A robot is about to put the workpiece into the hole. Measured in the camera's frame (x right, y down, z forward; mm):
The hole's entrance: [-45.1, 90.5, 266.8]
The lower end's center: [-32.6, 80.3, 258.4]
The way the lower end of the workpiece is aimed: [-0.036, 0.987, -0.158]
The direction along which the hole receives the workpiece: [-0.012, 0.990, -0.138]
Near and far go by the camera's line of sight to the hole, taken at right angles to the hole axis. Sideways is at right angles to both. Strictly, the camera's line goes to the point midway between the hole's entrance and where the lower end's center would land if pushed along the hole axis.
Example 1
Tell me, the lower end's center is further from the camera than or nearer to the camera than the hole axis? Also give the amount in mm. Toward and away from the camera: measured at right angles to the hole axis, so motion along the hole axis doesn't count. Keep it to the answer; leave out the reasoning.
Nearer, 11.3 mm
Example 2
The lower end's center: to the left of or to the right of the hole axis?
Right
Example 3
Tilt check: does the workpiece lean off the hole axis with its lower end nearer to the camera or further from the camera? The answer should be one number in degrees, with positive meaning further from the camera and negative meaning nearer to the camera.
-1
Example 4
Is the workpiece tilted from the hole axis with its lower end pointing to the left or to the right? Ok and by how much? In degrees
Left, 1°
